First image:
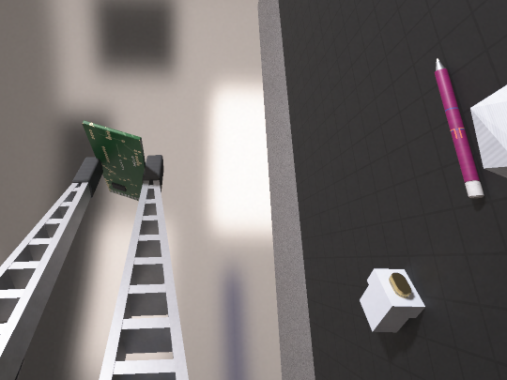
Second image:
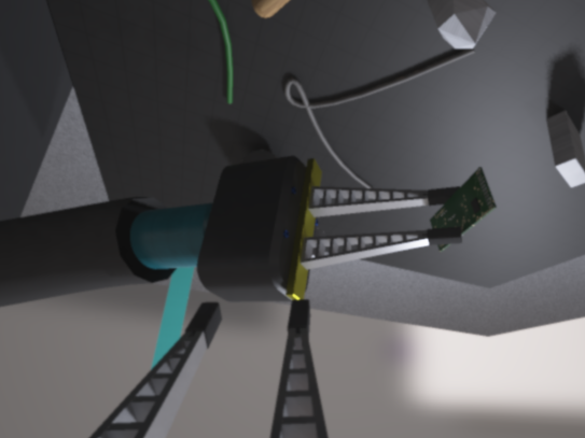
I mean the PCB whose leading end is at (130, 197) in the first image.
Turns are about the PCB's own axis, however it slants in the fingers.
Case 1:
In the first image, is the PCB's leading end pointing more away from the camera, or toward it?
Away
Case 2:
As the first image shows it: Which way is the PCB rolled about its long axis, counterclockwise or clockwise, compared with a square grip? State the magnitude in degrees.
19.3° clockwise
